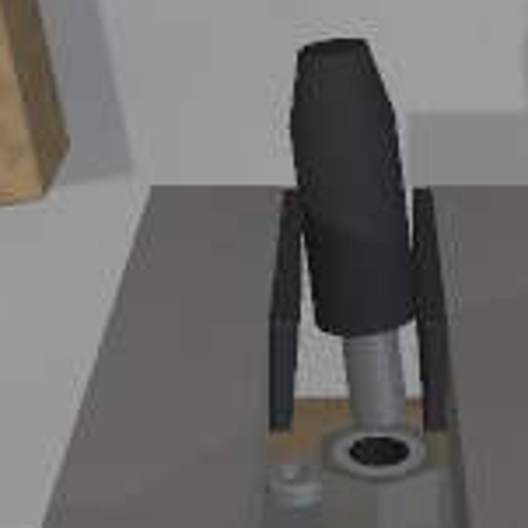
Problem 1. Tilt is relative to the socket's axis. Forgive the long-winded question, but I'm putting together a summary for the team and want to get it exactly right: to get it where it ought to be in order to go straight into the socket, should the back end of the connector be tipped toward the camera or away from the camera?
Toward
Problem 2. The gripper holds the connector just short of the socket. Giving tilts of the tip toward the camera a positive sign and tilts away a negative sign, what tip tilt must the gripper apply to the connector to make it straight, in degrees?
-2.5°
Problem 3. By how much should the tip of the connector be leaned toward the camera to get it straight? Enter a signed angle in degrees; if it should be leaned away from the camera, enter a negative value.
-2.5°
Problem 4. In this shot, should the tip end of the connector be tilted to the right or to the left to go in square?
It should be tilted to the left.
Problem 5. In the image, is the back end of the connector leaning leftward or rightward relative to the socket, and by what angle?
Leftward, 7.0°
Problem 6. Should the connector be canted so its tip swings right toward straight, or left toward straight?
Left
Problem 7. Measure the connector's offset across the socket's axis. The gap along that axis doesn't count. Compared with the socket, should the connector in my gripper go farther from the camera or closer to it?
It should go closer to the camera.
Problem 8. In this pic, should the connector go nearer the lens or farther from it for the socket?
Nearer
